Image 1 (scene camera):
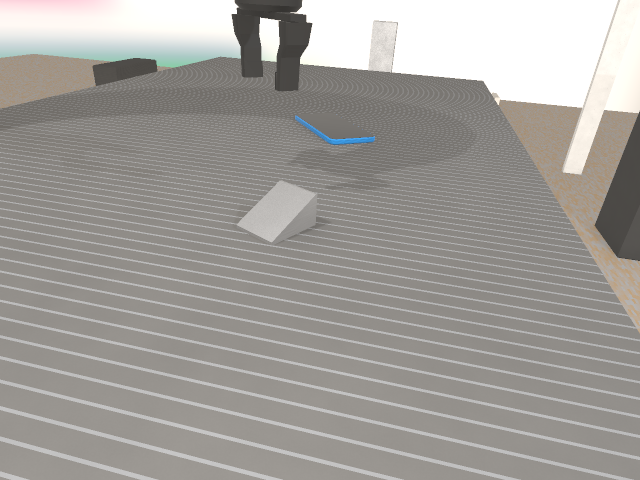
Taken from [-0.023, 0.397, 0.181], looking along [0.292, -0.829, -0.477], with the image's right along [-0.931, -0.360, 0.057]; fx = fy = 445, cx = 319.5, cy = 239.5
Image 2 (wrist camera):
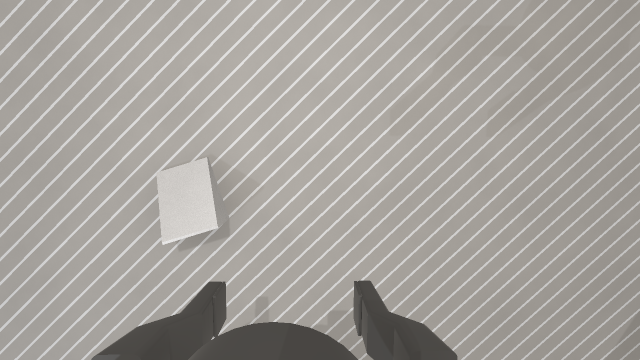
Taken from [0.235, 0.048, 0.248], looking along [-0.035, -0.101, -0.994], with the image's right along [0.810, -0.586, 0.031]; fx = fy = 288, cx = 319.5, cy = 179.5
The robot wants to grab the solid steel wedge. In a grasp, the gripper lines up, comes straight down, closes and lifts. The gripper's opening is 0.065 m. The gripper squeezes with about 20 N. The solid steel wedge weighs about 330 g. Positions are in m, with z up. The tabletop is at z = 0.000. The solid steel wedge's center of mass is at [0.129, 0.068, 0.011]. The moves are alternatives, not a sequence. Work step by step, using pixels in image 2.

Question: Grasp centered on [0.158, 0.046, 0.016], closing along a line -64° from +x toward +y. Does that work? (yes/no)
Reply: Open fingertips: [198, 190] and [271, 227]
Their height above the table: 0.016 m
Way in: a finger hits the solid steel wedge at [192, 201].
Answer: no

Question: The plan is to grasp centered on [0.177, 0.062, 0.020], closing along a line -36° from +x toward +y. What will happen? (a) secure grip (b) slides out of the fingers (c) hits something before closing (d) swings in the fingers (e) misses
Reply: Open fingertips: [198, 179] and [281, 180]
Their height above the table: 0.020 m
Way in: clear.
Between the pads: nothing. They close 0.002 m short of it.
Answer: e
